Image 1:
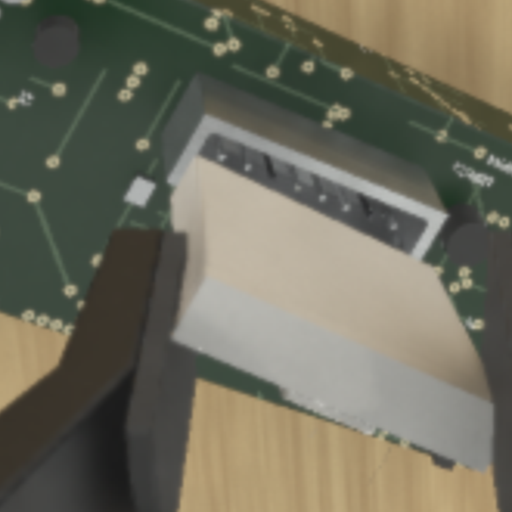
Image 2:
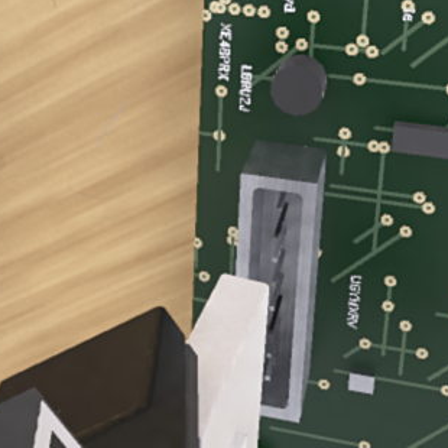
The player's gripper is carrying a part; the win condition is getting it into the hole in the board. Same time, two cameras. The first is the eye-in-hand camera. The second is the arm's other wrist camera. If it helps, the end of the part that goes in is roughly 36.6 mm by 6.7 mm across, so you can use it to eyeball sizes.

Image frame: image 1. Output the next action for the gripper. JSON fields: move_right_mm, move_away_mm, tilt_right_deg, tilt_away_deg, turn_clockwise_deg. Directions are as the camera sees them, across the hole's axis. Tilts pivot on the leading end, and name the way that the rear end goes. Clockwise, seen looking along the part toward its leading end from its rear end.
{"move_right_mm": 2.2, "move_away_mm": 5.2, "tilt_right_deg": 0, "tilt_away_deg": 7, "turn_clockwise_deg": -1}
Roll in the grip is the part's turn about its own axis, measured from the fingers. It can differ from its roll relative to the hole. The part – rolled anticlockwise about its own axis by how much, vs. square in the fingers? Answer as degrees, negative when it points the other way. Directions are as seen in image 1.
-30
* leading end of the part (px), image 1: [305, 234]
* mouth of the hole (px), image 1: [312, 199]
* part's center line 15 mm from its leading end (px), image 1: [325, 299]
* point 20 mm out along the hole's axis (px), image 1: [341, 290]
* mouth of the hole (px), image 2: [270, 301]
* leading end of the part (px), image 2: [238, 385]
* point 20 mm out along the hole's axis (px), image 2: [246, 383]
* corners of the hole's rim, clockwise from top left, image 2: [253, 186], [303, 193], [287, 410], [241, 401]
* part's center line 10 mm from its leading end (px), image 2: [217, 436]
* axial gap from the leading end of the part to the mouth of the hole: 14 mm
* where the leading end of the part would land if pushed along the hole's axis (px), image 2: [256, 329]
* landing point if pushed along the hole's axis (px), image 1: [287, 174]
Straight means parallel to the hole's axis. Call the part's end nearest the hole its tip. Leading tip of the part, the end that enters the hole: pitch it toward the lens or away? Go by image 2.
Away
